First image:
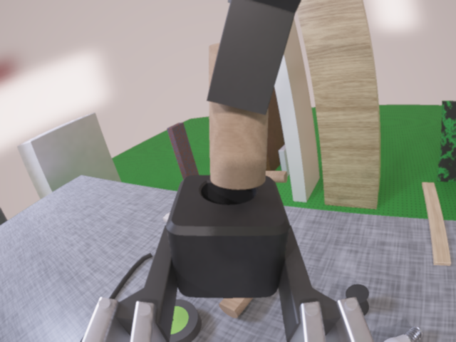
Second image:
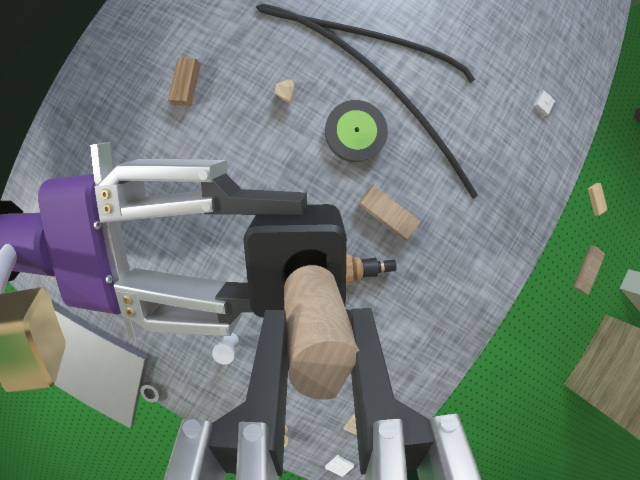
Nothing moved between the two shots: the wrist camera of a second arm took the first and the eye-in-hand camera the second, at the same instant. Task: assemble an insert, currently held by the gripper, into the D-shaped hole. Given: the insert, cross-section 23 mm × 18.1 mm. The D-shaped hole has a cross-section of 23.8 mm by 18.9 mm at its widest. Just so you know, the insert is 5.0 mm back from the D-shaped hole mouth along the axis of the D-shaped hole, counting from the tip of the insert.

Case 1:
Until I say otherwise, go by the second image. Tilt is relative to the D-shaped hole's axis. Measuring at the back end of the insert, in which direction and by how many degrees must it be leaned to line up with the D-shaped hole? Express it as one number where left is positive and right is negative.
+6°

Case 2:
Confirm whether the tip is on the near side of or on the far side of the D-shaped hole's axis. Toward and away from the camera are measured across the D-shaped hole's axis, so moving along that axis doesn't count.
far side

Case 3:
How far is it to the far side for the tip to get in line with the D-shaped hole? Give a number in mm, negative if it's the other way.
-3.9

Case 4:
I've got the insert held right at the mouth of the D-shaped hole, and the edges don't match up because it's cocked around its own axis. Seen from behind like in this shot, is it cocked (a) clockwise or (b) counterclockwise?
a

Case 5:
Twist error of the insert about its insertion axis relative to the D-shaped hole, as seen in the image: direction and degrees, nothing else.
clockwise 23°
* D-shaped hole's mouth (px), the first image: (228, 188)
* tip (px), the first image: (237, 178)
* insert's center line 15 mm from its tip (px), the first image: (238, 143)
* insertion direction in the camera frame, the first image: [0.00, 0.91, 0.42]
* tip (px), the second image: (310, 290)
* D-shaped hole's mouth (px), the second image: (311, 276)
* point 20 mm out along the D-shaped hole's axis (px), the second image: (310, 299)
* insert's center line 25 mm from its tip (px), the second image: (317, 321)
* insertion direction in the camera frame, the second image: [-0.01, -0.32, 0.95]
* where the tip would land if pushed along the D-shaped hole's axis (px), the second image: (311, 284)
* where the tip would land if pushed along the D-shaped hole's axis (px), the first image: (237, 188)

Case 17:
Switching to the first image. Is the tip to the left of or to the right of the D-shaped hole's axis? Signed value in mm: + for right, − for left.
+3.9

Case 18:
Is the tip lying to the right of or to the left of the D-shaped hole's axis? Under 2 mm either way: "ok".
right

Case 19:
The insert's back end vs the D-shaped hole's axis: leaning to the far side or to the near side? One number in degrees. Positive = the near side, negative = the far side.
-6
